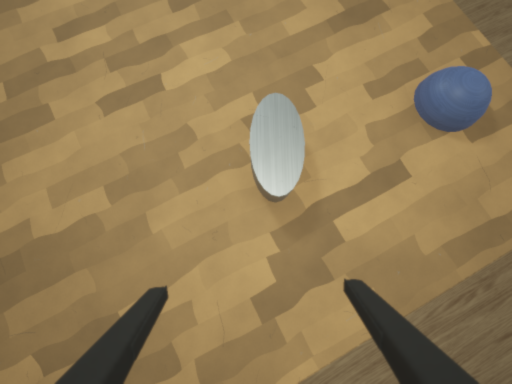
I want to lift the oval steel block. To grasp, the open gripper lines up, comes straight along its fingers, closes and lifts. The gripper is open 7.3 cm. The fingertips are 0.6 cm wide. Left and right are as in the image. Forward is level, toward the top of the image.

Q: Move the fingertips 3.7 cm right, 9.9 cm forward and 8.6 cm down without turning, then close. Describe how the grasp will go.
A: A finger hits the oval steel block on the way in.

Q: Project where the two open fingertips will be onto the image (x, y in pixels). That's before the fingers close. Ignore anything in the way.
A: (256, 148) and (339, 146)

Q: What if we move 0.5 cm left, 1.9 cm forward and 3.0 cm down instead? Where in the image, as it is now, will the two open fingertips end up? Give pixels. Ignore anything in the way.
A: (181, 243) and (311, 238)

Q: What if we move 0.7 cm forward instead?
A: (169, 273) and (342, 266)

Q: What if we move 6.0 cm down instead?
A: (201, 271) and (309, 267)
